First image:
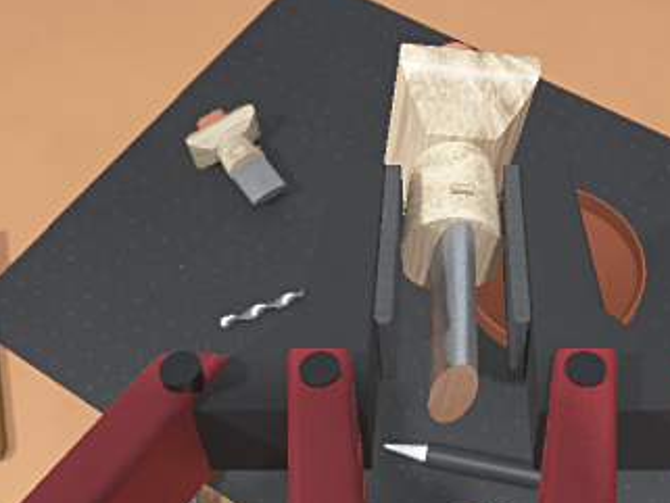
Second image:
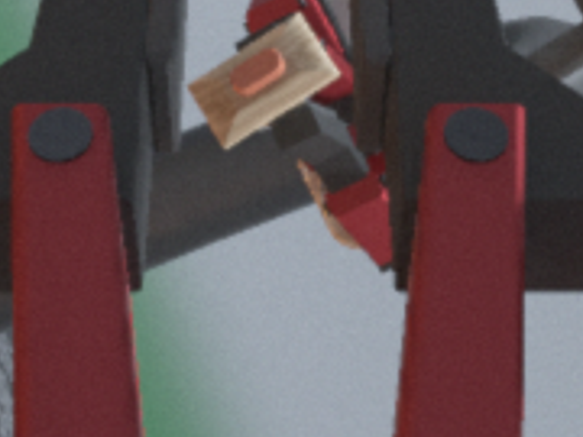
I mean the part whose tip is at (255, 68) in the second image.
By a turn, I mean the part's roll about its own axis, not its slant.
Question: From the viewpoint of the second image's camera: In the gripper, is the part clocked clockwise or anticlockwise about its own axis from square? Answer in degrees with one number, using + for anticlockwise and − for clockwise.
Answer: 9

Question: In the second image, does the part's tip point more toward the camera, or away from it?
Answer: Toward

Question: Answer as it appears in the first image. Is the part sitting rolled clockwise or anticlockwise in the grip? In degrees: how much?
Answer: 9° clockwise

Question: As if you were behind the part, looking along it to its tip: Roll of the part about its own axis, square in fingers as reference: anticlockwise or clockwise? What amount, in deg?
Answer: 9° clockwise
